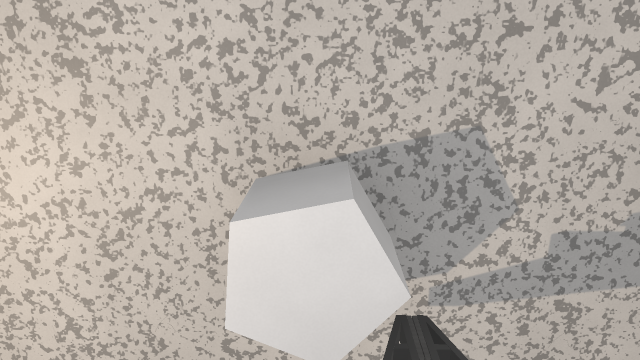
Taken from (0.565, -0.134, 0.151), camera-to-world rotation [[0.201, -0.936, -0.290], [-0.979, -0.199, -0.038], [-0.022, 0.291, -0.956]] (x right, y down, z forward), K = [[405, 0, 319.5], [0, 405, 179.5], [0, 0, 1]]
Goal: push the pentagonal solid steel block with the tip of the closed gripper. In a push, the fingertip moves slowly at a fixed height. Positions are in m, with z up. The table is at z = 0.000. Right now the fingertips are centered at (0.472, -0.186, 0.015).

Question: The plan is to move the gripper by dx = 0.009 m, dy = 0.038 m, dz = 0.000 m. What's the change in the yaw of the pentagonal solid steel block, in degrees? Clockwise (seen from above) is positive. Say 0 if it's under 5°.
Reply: 34
